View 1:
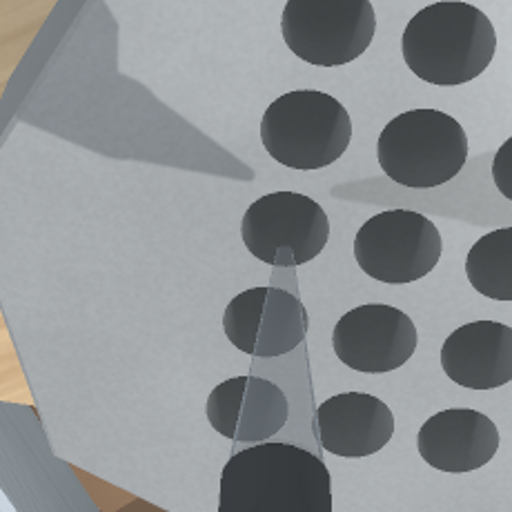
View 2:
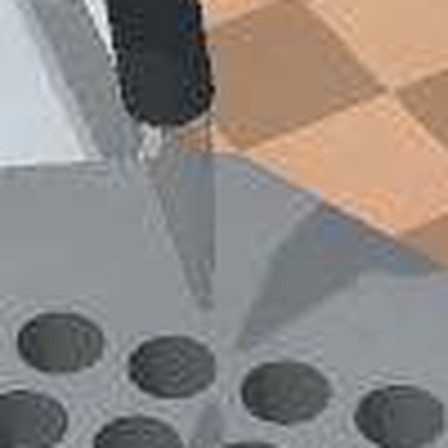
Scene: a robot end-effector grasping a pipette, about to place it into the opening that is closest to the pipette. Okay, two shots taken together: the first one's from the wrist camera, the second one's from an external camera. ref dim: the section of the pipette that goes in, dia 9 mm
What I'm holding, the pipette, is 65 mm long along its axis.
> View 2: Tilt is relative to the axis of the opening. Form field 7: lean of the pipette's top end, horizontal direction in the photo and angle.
Left, 7.8°
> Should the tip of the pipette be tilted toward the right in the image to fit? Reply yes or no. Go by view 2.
no
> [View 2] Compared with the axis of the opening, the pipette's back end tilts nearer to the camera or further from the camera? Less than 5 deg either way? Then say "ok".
ok
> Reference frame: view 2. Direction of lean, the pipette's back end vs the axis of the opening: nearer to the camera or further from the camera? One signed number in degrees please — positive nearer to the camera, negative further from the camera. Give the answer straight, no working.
-2.0
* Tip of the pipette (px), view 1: (284, 251)
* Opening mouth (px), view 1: (285, 229)
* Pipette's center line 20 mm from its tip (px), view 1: (279, 391)
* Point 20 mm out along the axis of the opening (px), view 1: (283, 336)
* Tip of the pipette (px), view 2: (204, 306)
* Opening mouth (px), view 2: (172, 367)
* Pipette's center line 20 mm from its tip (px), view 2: (181, 171)
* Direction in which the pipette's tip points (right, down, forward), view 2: [0.18, 0.75, 0.64]
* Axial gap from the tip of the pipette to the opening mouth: 10.1 mm
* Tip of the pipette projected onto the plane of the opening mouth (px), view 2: (204, 370)
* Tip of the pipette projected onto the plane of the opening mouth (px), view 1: (285, 202)
